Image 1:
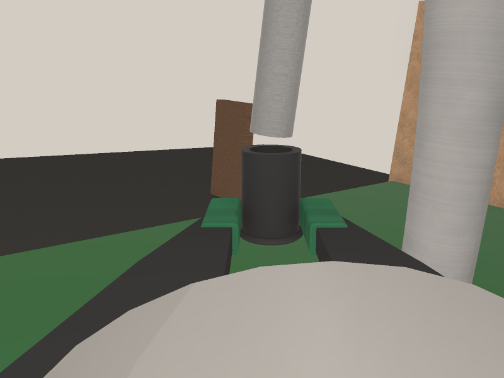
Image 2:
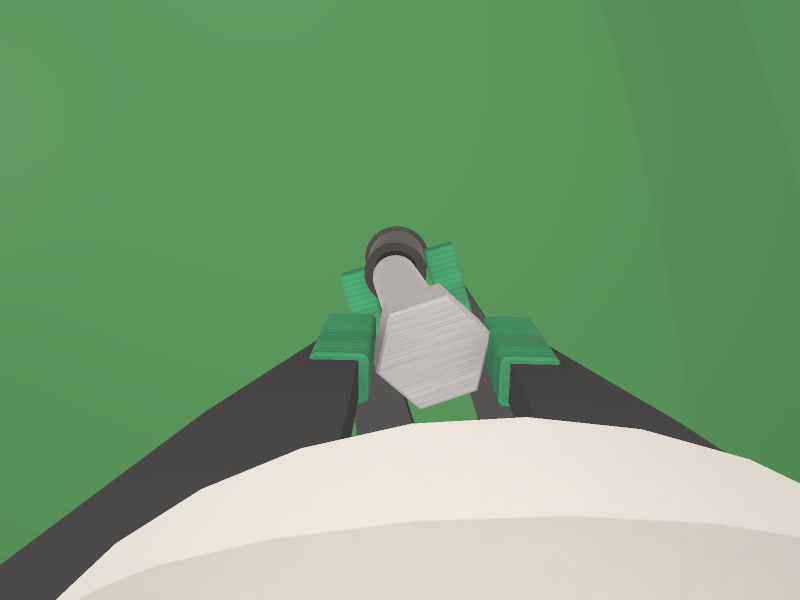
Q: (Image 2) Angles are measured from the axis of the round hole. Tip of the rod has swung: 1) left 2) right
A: 1

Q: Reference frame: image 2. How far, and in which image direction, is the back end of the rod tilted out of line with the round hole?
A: 6.9° to the right
